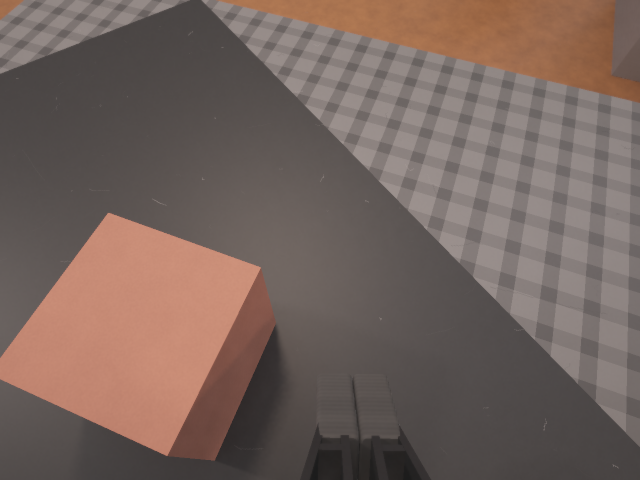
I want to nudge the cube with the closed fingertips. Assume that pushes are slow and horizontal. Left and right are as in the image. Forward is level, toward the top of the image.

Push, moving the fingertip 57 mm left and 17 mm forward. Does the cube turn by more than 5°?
No.

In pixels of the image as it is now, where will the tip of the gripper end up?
[169, 337]

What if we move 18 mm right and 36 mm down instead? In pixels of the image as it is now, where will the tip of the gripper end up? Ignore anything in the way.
[393, 410]

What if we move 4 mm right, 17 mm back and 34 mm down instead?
[358, 462]
